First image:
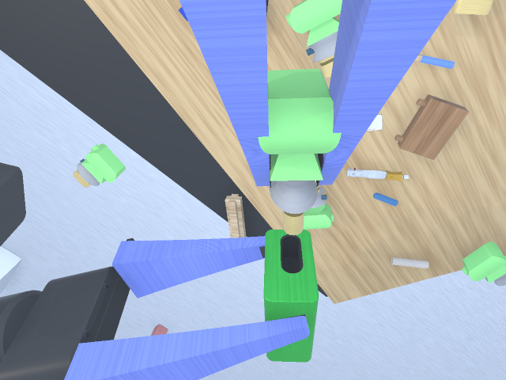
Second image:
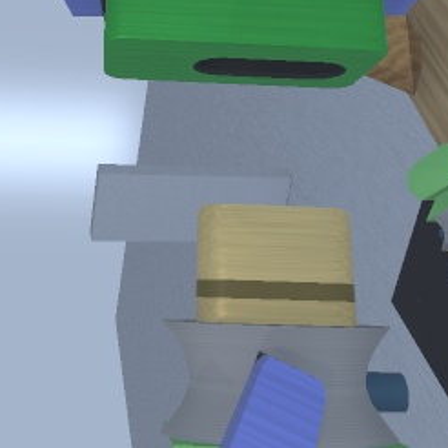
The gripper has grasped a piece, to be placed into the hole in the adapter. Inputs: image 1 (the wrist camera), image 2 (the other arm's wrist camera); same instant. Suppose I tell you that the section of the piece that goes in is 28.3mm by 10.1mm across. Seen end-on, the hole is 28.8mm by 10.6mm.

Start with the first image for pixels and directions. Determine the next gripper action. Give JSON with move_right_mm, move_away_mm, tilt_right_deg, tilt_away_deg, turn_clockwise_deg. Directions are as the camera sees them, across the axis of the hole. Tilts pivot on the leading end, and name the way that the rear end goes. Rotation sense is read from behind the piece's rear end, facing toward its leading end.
{"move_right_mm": 0.0, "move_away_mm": 0.0, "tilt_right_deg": 0, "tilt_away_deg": 0, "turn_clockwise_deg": 0}
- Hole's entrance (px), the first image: [291, 252]
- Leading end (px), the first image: [292, 217]
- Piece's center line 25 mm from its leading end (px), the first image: [293, 178]
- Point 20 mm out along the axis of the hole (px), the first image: [292, 227]
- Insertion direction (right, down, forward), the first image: [0.05, 0.81, 0.59]
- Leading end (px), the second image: [273, 208]
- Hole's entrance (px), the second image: [269, 69]
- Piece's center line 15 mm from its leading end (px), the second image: [275, 295]
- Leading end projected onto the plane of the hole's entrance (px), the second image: [269, 69]
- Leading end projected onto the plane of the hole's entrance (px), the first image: [291, 252]
